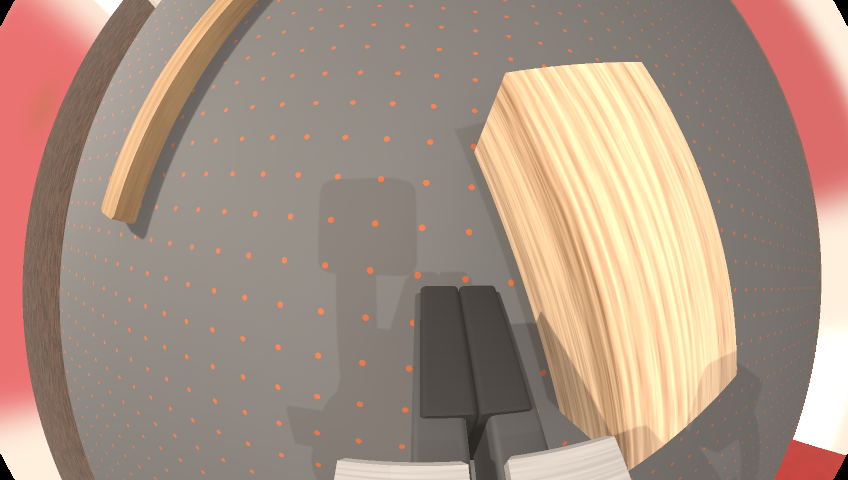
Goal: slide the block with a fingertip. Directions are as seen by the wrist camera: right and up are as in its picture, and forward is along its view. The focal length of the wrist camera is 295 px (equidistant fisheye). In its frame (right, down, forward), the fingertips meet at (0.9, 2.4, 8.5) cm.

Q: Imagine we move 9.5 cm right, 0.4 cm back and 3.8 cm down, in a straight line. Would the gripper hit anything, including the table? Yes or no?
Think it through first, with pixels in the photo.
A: Path of the gripper's tip: (455, 320) to (674, 388)
Height above the table: 1.8 cm to 1.8 cm
After 2.2 cm, a finger hits the block at (564, 319).
Answer: Yes

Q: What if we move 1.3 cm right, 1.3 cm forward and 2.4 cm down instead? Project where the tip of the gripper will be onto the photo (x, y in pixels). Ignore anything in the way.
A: (484, 371)

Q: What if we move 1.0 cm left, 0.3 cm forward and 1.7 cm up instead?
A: (423, 262)
